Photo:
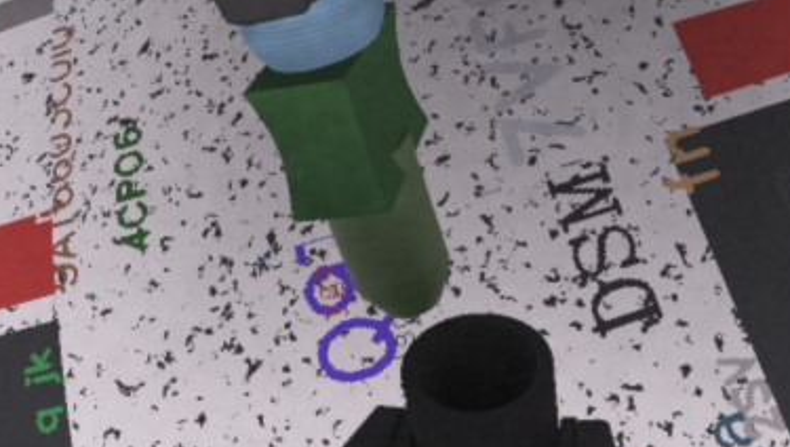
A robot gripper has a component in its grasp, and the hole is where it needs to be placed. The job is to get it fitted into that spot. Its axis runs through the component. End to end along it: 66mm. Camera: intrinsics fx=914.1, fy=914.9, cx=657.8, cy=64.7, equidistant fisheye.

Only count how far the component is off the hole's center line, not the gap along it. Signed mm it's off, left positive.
5.6 mm

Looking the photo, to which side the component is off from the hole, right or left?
Left

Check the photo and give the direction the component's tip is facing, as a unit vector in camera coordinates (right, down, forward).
[0.15, 0.89, 0.44]

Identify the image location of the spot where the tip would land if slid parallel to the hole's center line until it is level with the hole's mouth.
x=413, y=305

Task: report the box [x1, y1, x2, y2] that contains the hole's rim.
[416, 323, 537, 412]

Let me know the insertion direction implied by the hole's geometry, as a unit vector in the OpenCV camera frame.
[-0.02, 0.88, 0.48]

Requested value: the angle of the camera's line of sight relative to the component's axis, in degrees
54

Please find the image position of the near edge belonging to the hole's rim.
x=486, y=411

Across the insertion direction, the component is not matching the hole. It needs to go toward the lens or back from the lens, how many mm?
Toward the lens, 10.8 mm.

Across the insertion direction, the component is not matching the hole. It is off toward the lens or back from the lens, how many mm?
Back from the lens, 10.8 mm.

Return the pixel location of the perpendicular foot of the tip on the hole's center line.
x=475, y=358

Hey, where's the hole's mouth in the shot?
x=476, y=365

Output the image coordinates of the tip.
x=412, y=297

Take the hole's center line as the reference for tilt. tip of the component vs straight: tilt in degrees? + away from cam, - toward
-5°

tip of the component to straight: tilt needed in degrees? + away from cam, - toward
+5°

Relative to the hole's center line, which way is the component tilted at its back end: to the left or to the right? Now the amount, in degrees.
9 degrees left

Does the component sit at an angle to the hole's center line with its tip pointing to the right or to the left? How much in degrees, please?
9 degrees right

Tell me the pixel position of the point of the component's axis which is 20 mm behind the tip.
x=356, y=146
